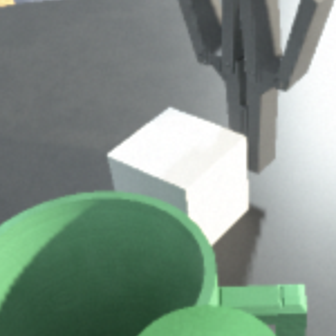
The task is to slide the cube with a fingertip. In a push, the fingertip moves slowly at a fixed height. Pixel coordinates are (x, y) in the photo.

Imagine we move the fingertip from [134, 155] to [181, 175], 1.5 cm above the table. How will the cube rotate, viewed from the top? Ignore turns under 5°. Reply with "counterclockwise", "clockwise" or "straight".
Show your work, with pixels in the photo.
In the photo, it goes mostly right.
The center of mass is at [181, 183]. Projected to the push's height, it's at [183, 195].
The push's line passes above the center of mass.
Pushing right, above the center of mass, turns it clockwise.
Answer: clockwise
